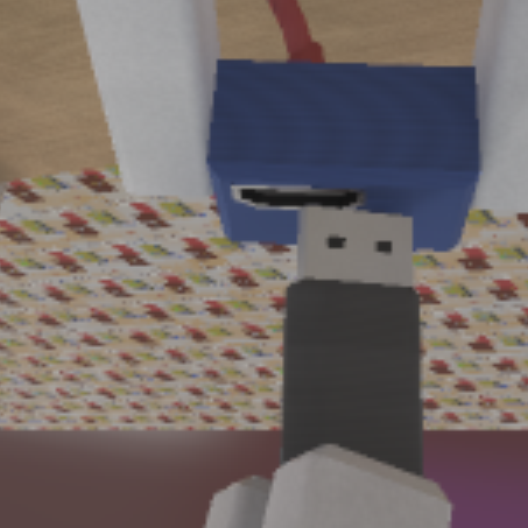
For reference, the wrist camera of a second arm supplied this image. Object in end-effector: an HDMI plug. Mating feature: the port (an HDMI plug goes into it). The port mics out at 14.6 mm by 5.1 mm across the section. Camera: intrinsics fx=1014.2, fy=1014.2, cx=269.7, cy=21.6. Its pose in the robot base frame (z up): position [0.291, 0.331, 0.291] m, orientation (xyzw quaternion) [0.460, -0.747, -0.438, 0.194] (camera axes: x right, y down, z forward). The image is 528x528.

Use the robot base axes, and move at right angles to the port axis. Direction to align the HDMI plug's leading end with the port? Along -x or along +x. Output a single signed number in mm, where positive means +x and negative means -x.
3

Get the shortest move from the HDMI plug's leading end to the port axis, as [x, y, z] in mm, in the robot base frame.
[3.3, 5.9, 0.3]

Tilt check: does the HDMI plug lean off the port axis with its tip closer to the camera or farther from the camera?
closer

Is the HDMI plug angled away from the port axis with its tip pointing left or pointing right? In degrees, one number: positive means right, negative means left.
-1.4

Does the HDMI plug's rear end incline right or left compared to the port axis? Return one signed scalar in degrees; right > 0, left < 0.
1.4

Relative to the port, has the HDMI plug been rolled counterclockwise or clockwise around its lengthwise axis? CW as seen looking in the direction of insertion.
clockwise

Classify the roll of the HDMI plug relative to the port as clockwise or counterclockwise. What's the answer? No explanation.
clockwise

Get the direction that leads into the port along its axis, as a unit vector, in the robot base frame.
[0.03, 0.04, -1.00]

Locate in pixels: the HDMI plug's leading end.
(353, 212)

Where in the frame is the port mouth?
(298, 198)

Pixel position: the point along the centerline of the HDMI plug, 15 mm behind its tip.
(352, 339)

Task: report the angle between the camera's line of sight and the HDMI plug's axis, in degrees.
77.8

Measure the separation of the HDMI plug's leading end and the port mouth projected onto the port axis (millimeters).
2

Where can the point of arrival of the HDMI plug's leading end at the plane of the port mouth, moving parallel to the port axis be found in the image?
(353, 201)

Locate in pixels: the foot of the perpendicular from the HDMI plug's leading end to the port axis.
(298, 209)
